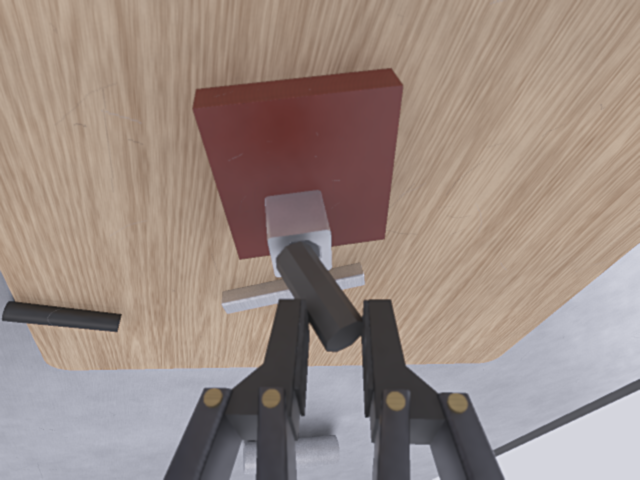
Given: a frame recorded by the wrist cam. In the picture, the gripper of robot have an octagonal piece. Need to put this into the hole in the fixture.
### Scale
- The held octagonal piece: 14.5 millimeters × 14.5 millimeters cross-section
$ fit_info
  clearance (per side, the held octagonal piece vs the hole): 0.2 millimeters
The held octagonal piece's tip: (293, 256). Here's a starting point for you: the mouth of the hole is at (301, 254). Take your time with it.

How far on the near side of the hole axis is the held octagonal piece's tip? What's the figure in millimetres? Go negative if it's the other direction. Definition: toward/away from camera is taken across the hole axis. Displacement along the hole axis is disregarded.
+3
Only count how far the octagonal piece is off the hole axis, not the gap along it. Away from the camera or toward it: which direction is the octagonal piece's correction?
Away from the camera.
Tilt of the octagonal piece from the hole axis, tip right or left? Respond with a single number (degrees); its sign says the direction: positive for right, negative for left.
-20
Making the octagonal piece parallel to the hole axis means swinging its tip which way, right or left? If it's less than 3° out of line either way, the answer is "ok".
right
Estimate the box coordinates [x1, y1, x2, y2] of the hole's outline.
[282, 241, 320, 267]
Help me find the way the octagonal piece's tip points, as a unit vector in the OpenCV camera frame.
[-0.48, -0.63, 0.61]
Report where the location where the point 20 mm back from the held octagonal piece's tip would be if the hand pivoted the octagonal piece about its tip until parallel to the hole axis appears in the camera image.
(298, 299)
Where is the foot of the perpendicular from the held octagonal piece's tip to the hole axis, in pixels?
(302, 260)
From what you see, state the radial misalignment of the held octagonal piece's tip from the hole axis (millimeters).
4
